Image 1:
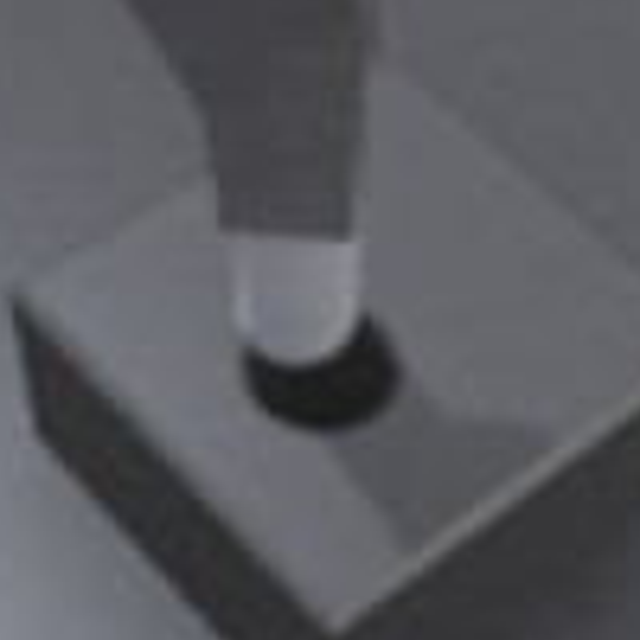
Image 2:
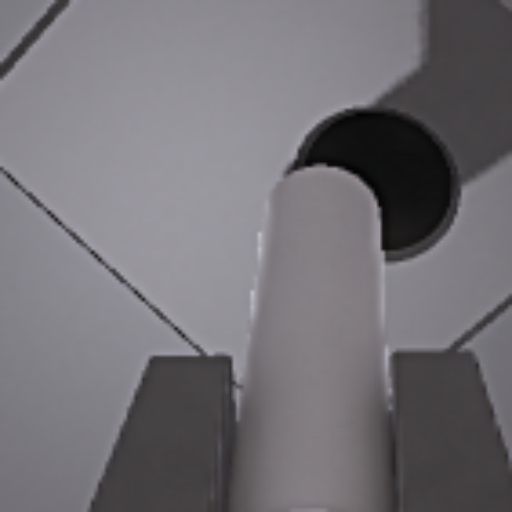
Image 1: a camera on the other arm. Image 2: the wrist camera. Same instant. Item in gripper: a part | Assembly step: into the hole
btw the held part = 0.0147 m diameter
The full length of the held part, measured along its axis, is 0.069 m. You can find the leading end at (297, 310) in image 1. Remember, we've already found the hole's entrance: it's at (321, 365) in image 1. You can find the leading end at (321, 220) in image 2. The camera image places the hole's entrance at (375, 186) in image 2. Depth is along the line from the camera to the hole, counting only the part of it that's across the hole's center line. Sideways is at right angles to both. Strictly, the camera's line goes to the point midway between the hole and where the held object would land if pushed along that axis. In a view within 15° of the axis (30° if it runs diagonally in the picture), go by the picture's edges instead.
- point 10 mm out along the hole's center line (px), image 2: (360, 219)
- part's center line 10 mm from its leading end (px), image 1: (296, 273)

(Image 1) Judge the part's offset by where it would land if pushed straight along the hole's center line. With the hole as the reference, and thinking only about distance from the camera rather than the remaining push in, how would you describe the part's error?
Further from the camera than the target

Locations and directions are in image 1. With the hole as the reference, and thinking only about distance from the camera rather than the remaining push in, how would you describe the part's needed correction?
Closer to the camera
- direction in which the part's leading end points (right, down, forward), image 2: [0.00, -0.36, 0.93]
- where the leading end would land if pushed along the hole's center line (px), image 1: (297, 322)

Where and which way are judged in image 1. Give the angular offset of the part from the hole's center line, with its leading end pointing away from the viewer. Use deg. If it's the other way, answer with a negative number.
11

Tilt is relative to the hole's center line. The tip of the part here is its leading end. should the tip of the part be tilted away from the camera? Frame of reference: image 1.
no
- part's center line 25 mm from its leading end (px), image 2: (318, 317)
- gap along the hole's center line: 2.5 mm

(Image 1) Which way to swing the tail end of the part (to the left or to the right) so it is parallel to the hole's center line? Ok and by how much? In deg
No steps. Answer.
right, 1 degree
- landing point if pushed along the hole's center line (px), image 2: (325, 211)

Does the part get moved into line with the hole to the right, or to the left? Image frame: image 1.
right
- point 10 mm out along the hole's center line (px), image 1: (323, 317)
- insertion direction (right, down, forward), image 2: [0.20, -0.35, 0.92]

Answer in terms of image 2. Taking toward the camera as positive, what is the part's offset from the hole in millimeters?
-6.2 mm
